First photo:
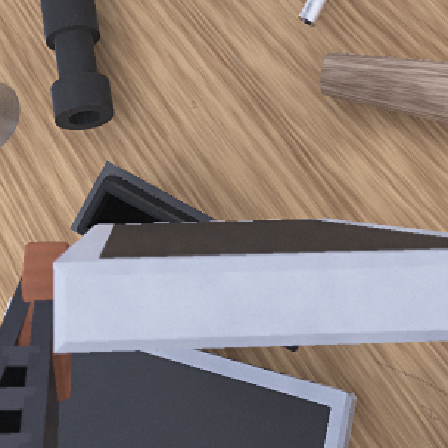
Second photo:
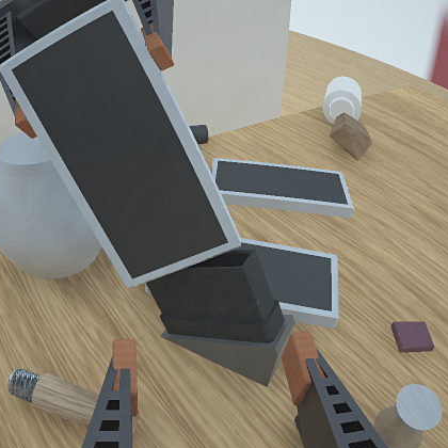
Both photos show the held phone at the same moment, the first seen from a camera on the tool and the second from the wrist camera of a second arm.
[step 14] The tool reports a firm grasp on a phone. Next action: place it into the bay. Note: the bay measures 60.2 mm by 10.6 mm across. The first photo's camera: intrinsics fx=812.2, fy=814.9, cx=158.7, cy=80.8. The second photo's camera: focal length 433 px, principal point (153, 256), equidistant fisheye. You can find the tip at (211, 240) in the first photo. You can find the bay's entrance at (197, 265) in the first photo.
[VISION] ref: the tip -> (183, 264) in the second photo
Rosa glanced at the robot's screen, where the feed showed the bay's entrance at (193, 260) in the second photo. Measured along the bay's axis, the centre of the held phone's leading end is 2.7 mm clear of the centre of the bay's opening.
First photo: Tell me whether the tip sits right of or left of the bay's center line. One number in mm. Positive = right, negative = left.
+3.4
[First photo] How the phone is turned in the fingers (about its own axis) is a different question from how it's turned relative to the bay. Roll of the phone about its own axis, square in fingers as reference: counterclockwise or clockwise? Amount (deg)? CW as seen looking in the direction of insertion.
0 degrees
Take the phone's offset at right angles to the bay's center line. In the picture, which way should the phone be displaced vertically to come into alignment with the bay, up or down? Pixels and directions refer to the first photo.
Down
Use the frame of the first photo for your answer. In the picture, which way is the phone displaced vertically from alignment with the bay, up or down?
Up
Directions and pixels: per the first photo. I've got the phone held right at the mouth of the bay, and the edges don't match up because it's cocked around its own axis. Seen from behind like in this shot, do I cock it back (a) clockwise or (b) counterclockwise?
a
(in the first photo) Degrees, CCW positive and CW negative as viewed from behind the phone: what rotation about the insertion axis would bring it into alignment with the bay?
-30°
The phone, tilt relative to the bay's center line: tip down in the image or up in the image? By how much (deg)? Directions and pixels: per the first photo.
1 degree down
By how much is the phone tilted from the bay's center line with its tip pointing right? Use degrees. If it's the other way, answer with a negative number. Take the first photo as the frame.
-2
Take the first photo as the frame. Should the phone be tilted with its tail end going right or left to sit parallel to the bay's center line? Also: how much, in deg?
2 degrees left
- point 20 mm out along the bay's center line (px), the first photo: (201, 274)
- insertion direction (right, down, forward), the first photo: [0.00, 0.12, 0.99]
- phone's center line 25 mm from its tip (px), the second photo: (160, 221)
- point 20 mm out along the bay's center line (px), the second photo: (177, 225)
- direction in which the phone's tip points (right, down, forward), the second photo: [0.45, 0.80, 0.39]
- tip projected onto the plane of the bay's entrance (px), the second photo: (186, 269)
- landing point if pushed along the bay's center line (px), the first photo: (210, 239)
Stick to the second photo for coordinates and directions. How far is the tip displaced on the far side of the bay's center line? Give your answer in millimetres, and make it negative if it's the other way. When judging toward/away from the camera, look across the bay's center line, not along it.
-5.5
